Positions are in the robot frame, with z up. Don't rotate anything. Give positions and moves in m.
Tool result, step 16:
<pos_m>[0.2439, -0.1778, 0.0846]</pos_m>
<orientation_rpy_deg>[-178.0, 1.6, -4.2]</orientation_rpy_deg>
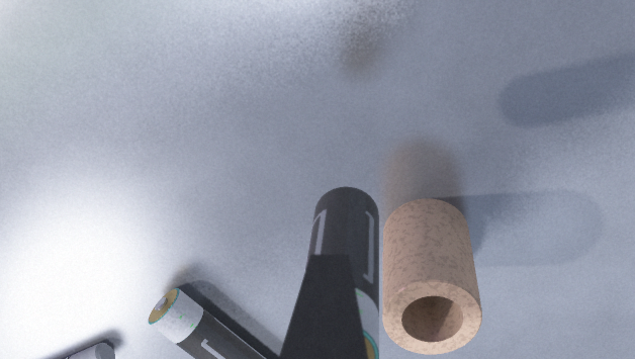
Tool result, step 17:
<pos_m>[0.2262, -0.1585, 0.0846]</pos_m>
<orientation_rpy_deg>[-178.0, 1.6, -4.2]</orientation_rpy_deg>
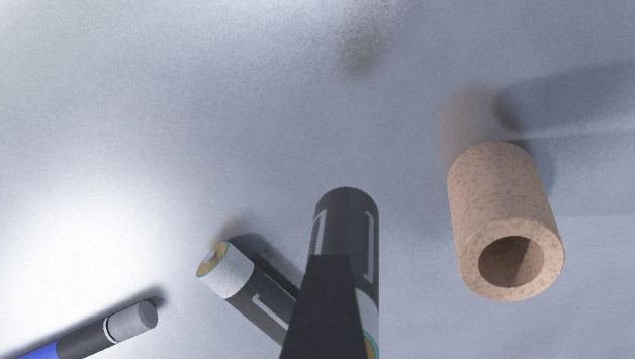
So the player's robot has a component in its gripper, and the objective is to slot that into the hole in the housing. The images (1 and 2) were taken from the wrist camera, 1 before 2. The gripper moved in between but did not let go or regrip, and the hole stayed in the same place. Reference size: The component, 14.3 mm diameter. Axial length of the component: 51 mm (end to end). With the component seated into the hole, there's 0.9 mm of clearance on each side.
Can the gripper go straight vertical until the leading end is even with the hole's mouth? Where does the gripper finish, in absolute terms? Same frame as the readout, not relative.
[0.2262, -0.1585, 0.0772]
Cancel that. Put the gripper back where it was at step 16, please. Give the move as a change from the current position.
[0.0177, -0.0193, 0.0000]
